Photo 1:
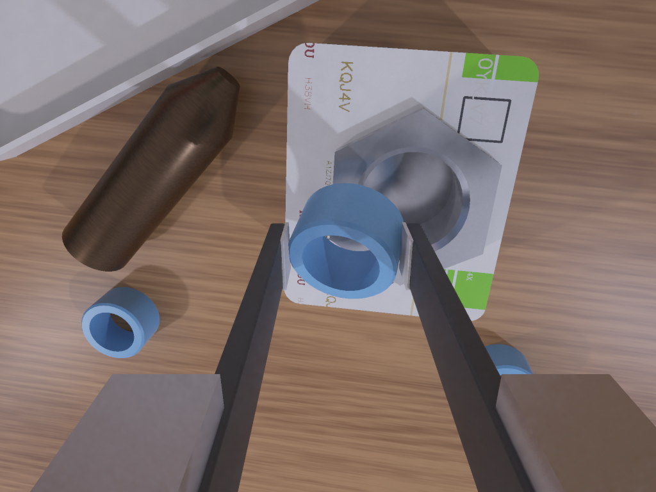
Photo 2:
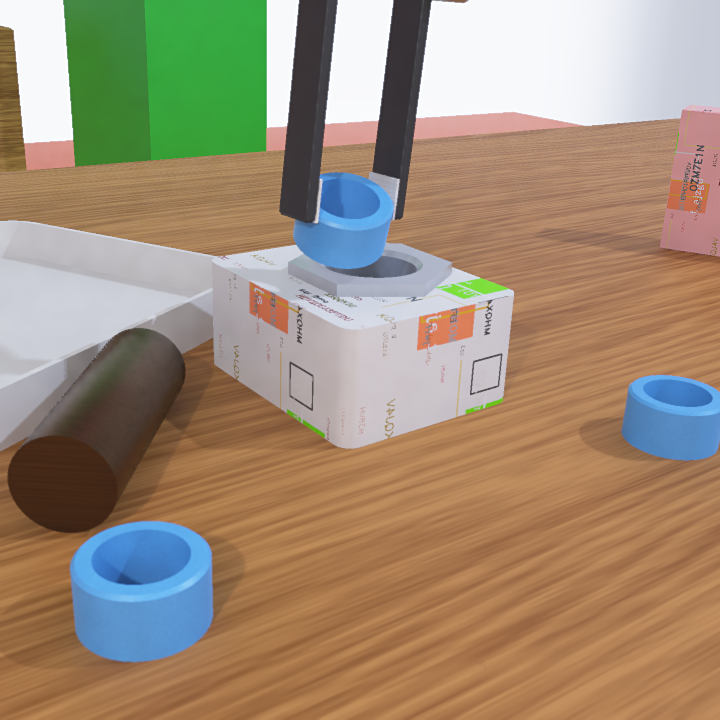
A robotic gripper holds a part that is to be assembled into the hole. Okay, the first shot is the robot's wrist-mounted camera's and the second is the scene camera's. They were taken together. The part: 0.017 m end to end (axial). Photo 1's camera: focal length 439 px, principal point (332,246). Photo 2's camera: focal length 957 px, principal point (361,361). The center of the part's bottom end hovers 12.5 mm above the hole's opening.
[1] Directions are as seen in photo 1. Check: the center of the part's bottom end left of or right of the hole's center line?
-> left

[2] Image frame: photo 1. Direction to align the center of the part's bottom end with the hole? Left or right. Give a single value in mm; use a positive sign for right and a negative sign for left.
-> 19

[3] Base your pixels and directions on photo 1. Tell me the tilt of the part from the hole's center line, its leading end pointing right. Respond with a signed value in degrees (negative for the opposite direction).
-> 10

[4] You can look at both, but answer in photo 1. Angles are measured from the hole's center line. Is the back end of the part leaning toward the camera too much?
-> No

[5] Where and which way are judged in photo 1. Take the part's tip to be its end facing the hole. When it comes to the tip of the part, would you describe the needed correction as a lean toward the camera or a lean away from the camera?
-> Away

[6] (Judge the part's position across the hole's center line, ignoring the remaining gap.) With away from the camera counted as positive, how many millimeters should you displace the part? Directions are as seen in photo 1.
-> -2 mm

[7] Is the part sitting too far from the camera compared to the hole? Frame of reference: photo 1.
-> Yes
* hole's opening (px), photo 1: (411,204)
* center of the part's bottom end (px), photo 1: (352,225)
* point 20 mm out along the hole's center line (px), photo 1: (415,225)
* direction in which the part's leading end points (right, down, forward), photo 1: [0.24, -0.69, 0.68]
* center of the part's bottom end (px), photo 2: (339,238)
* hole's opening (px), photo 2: (371,262)
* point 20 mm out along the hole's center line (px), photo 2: (373,209)
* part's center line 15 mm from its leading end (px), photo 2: (345,204)
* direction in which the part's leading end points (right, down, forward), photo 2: [-0.17, 0.70, 0.69]
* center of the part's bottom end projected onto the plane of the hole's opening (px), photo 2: (338,272)
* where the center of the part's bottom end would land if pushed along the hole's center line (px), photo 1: (355,212)

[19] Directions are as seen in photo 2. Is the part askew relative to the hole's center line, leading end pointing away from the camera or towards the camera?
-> away

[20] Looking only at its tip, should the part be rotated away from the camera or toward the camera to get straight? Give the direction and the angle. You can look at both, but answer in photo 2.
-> Toward the camera, 22°
